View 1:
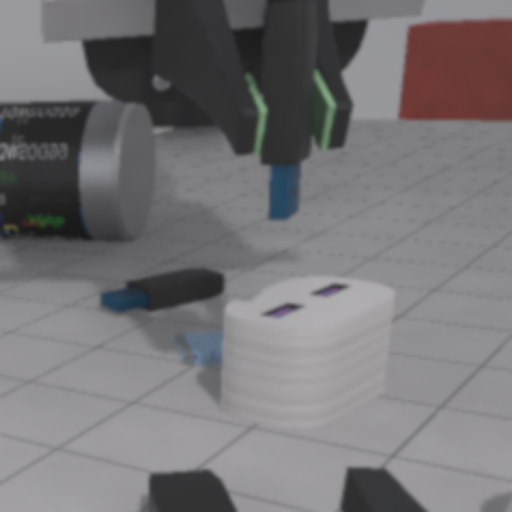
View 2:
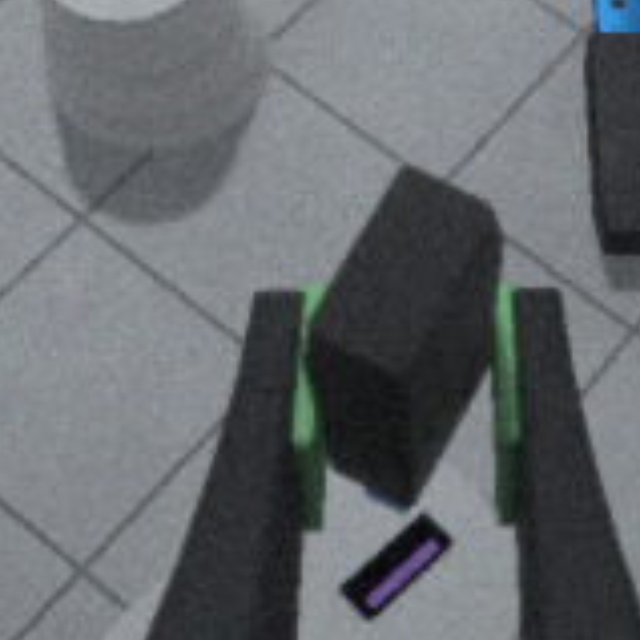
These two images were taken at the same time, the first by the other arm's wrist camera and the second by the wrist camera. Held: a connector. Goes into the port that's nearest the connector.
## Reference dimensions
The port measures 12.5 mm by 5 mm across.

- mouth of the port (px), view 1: [282, 310]
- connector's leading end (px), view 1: [283, 216]
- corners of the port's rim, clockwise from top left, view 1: [259, 314], [287, 302], [305, 306], [277, 318]
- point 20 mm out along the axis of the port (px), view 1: [288, 228]
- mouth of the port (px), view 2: [397, 565]
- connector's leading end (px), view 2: [415, 450]
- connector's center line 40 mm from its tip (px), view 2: [404, 290]
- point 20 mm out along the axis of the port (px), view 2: [388, 515]
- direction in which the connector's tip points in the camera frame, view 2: [-0.10, 0.36, 0.93]
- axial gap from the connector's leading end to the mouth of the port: 0.0240 m
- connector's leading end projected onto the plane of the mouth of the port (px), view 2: [421, 518]
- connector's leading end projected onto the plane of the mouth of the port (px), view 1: [277, 317]
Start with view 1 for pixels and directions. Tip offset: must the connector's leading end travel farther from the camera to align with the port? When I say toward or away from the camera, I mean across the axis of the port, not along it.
yes
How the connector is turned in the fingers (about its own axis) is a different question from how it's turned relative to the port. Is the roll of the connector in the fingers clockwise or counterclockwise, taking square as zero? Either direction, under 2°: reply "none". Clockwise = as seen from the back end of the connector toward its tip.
clockwise
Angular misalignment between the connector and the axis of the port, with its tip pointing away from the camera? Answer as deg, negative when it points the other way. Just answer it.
-2
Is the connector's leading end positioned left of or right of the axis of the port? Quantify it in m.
left, 0.0012 m
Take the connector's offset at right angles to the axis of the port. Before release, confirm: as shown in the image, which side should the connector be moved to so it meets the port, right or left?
Right
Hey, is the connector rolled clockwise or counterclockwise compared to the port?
counterclockwise
